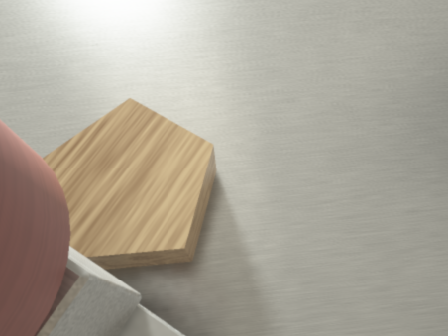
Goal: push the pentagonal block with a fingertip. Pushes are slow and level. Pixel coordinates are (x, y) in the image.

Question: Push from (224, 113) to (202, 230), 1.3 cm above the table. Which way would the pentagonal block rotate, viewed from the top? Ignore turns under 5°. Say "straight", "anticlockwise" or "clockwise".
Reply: clockwise
